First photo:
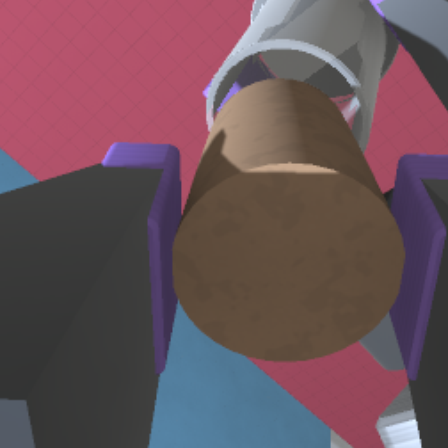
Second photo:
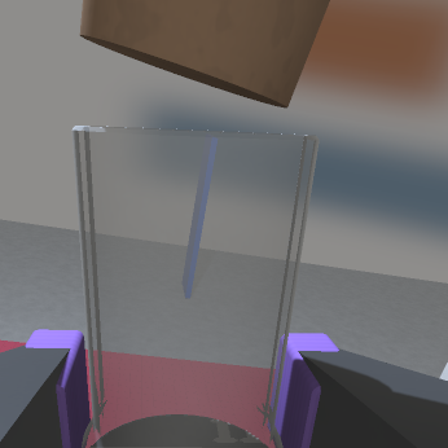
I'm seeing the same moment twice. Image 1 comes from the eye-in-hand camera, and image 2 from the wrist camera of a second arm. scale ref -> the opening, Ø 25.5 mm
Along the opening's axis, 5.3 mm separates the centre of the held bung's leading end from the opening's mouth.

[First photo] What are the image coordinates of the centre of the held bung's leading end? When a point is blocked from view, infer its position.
(279, 147)

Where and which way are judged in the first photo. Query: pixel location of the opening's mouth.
(286, 123)

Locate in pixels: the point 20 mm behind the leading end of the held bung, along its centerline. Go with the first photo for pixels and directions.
(283, 203)

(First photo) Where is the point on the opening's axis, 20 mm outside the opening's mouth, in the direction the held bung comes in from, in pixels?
(260, 184)

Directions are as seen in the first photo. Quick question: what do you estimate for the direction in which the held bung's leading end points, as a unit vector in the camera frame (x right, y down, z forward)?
[-0.02, -0.49, 0.87]

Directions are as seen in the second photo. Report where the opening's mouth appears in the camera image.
(195, 130)

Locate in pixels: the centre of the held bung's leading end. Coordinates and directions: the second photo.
(187, 73)

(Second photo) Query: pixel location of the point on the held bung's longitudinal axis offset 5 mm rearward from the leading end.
(200, 16)

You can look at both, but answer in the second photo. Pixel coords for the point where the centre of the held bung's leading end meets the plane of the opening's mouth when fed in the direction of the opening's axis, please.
(185, 130)

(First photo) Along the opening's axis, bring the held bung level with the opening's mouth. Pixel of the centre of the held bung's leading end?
(285, 133)

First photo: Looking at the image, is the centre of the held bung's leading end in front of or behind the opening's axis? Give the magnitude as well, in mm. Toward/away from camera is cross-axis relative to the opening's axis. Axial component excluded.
1.8 mm behind

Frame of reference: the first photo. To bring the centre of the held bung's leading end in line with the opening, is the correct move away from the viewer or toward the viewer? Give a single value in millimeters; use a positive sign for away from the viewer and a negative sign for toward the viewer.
-1.8

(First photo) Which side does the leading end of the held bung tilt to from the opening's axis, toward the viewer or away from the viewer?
Away

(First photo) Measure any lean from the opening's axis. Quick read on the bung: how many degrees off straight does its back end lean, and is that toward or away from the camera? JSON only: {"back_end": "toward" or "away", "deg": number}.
{"back_end": "toward", "deg": 10.7}

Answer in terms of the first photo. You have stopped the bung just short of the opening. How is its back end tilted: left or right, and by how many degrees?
Right, 9.4°

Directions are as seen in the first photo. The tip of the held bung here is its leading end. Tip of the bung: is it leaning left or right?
Left.
